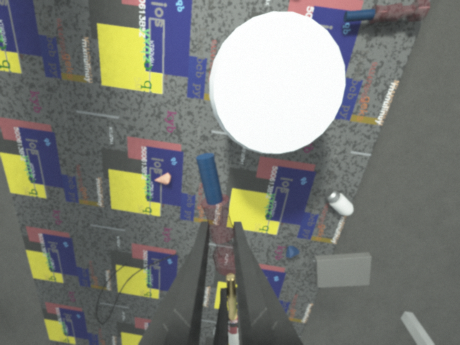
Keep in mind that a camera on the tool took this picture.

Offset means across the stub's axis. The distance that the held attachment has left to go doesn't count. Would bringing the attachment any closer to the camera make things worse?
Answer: Yes
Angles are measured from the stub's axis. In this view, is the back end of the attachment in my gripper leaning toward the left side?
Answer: Yes
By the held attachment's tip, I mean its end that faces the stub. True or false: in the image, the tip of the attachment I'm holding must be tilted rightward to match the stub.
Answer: False
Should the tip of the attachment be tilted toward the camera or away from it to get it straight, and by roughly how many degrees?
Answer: Away from the camera, 3°
